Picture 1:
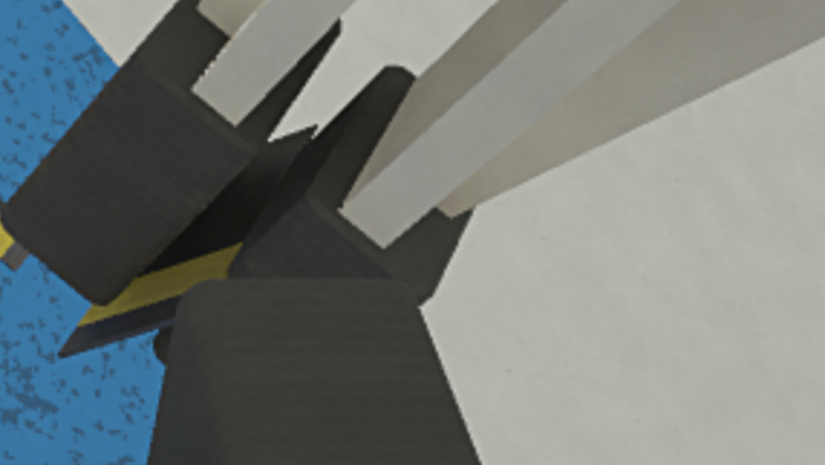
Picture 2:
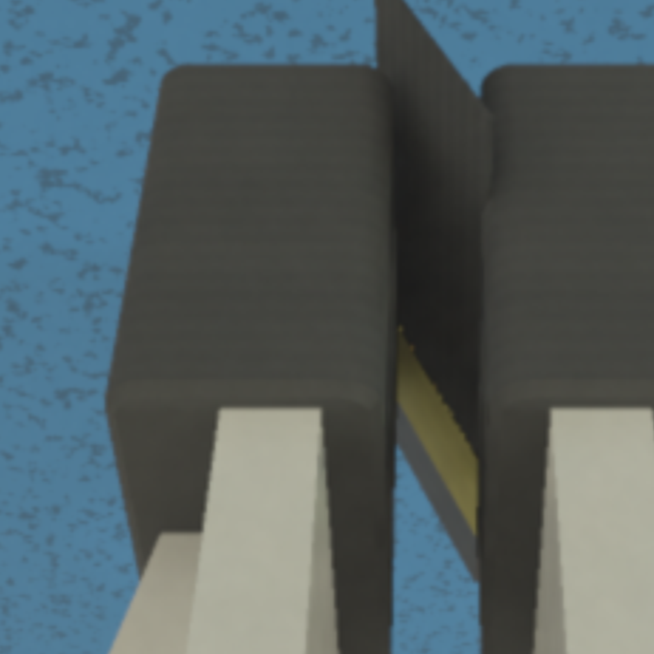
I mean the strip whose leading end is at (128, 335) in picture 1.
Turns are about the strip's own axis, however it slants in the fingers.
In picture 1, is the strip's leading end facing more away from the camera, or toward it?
toward
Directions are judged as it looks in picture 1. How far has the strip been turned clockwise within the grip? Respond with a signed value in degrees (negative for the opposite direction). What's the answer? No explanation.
+24
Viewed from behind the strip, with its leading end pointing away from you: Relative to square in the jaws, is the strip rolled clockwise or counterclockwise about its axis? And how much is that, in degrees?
counterclockwise, 24°
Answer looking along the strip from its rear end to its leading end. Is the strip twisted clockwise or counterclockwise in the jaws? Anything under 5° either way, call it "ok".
counterclockwise
